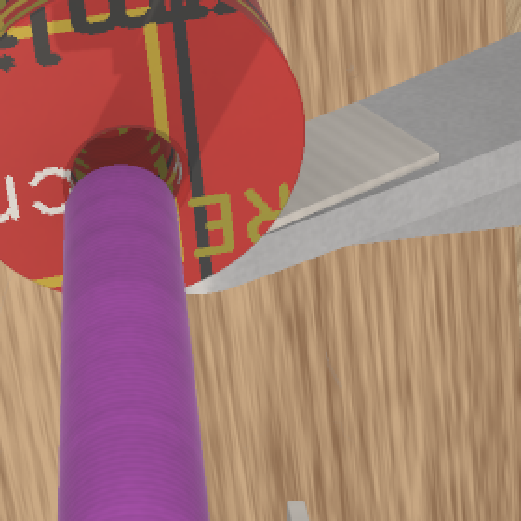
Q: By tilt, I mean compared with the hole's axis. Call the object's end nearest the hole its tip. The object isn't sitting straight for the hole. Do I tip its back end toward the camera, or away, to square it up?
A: Away
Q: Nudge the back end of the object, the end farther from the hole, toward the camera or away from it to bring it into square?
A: Away from it
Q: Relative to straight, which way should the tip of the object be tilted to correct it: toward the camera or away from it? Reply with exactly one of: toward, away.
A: toward
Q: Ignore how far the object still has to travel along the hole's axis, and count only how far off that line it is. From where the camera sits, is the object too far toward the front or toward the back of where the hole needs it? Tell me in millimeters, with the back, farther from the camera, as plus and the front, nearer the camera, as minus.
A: +1 mm
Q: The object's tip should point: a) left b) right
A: a
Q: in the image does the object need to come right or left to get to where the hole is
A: right
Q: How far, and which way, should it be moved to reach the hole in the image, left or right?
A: 1 mm right
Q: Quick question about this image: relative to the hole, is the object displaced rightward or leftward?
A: It's displaced leftward.
